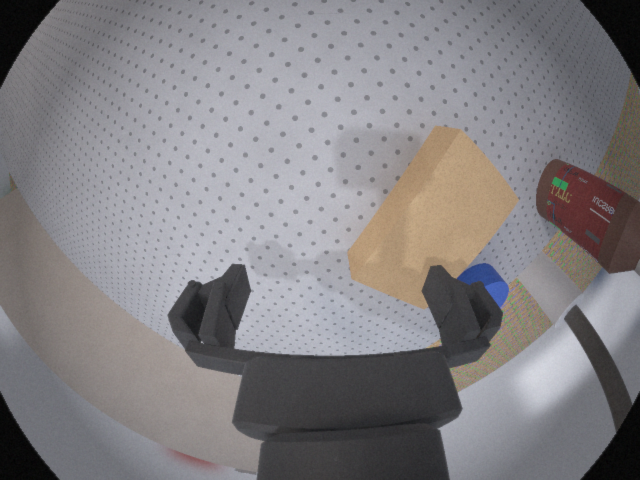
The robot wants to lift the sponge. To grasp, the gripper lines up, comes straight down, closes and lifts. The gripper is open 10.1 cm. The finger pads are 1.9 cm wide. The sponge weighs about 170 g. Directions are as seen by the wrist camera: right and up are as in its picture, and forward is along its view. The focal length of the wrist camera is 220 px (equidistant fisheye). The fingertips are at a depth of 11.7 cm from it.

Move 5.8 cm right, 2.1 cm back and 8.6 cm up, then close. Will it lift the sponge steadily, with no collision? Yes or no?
No

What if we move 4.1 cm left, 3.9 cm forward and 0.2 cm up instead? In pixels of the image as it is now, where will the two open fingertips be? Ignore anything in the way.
(214, 265) and (348, 268)

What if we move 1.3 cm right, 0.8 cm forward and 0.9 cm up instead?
(272, 260) and (437, 260)

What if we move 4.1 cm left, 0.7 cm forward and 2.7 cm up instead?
(192, 230) and (354, 231)
